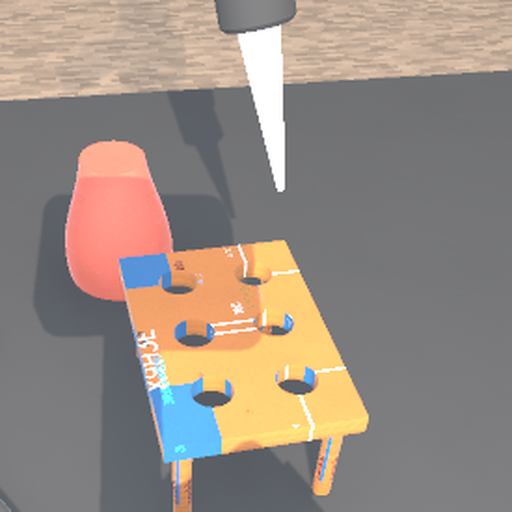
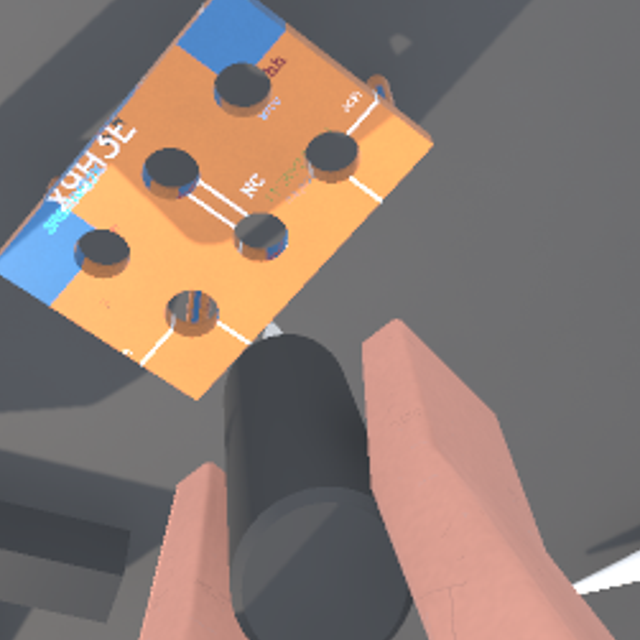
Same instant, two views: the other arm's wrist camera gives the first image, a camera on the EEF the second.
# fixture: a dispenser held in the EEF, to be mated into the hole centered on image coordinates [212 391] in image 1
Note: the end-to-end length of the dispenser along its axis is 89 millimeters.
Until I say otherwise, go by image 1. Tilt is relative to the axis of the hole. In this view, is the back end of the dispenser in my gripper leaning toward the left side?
Yes

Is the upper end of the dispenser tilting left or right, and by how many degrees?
Left, 14 degrees

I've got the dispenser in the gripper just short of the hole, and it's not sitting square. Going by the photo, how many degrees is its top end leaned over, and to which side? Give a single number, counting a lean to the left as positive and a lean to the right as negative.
14°

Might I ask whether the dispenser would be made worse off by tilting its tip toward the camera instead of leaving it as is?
Yes

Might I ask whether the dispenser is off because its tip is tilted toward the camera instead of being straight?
Yes

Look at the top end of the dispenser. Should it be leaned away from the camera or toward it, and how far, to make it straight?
Toward the camera, 13 degrees

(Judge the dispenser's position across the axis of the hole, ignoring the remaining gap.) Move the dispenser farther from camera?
No

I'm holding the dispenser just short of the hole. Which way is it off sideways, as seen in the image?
Right.

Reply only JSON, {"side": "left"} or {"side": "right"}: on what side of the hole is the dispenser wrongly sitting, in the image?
{"side": "right"}

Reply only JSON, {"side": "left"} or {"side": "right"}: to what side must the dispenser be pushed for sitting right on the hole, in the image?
{"side": "left"}
